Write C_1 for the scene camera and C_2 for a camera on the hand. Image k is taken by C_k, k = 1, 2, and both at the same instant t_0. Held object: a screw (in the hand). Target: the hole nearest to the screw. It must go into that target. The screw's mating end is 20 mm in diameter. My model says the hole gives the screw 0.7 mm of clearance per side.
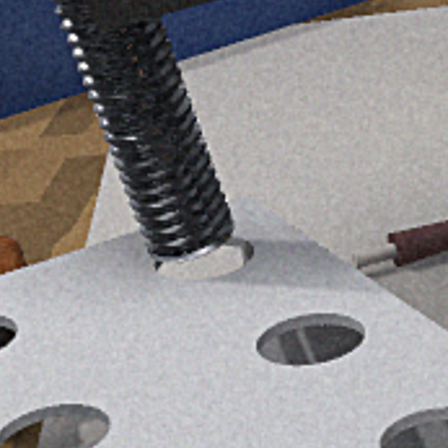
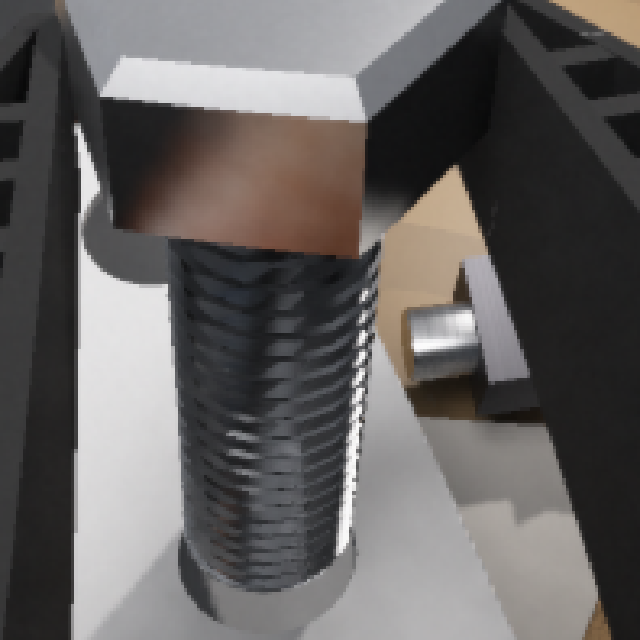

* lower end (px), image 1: (192, 240)
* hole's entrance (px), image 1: (204, 257)
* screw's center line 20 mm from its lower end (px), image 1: (162, 158)
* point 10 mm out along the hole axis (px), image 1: (197, 214)
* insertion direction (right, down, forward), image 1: [0.11, 0.91, 0.39]
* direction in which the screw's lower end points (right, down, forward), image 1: [0.27, 0.86, 0.44]
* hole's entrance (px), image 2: (267, 553)
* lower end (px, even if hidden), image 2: (267, 526)
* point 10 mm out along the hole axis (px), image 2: (271, 525)
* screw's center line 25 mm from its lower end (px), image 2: (271, 409)
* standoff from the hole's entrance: 5 mm
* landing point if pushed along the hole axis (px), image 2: (265, 539)
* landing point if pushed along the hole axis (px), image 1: (195, 259)
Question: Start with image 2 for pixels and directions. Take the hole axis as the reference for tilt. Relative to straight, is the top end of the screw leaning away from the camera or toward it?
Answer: It leans 9.2 degrees away from the camera.
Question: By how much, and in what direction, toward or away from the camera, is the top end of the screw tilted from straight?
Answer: 9.2° away from the camera
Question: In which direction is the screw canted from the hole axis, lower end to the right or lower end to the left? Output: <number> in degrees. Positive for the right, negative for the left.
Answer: 2.6
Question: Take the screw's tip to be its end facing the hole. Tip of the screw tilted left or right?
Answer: Right
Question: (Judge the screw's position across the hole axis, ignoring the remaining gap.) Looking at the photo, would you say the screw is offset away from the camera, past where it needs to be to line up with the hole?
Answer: Yes
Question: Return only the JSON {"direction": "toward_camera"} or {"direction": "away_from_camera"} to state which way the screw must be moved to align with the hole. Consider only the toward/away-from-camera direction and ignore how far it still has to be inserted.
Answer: {"direction": "toward_camera"}
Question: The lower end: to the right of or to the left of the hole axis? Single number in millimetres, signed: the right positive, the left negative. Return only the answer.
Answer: 0
